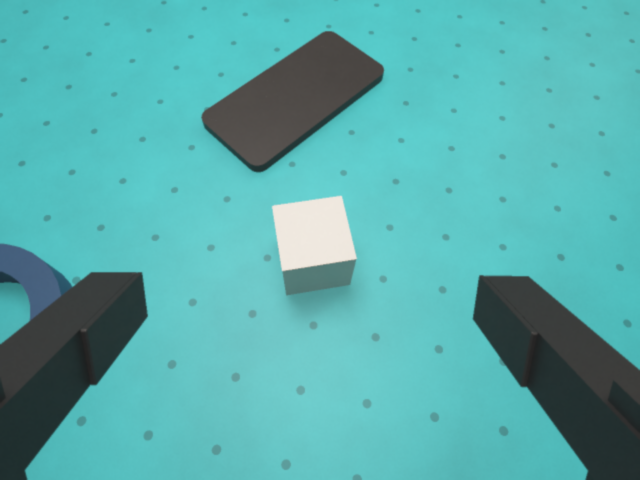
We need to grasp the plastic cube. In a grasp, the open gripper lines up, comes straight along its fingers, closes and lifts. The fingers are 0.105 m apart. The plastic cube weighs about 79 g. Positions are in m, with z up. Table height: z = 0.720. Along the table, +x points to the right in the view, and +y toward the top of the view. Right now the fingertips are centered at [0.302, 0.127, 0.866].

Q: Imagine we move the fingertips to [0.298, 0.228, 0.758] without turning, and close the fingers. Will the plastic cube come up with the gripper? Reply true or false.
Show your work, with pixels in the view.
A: Open fingertips: [224, 199] and [385, 201]
Their height above the table: 0.038 m
Way in: clear.
The fingers overlap it by 0.017 m from their tips.
Width at the pads: 0.046 m
Once gripped, the pads press on it about 10° from head-on.
Weight: about 79 g
Center of mass: [312, 247]
The pads can hold that.
Answer: true
